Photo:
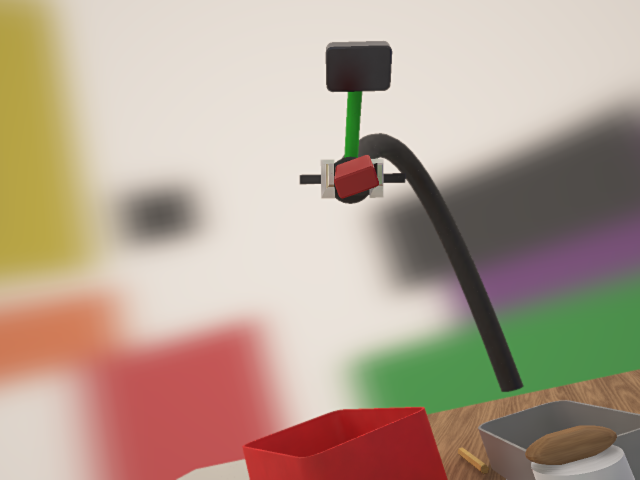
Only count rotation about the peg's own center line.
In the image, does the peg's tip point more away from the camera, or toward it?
Toward
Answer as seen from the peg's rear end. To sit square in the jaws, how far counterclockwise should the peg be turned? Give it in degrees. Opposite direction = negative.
19
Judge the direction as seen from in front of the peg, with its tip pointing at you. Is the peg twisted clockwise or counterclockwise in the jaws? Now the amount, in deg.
Counterclockwise, 19°
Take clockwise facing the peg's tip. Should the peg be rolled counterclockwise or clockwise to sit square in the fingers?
Clockwise
